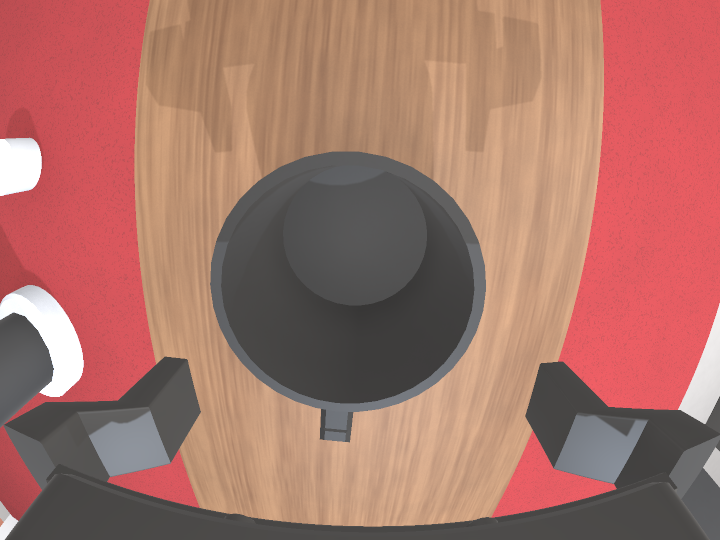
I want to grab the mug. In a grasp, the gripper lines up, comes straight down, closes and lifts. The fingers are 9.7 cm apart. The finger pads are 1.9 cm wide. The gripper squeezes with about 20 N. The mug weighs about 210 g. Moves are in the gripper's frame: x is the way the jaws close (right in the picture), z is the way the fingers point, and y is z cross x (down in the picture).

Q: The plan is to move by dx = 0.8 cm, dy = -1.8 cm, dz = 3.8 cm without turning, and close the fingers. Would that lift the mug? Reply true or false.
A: false

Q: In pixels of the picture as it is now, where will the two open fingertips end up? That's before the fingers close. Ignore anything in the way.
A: [250, 286] and [519, 288]

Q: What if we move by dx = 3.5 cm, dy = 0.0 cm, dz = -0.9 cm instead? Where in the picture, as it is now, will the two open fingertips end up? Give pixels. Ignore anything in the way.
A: [309, 418] and [637, 393]

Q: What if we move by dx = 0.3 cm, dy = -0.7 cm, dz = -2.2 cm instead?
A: [161, 417] and [581, 420]

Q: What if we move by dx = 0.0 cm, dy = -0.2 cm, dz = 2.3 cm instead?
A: [220, 344] and [507, 348]

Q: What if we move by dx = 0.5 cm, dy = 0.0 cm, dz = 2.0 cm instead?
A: [232, 355] and [524, 356]

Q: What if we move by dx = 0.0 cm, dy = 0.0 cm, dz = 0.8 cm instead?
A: [204, 373] and [523, 377]

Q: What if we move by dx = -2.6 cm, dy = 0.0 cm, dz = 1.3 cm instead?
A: [143, 355] and [437, 371]

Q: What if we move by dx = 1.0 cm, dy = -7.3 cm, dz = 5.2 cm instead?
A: [259, 129] and [520, 136]

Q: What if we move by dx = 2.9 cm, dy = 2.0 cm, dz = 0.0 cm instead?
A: [295, 447] and [589, 429]
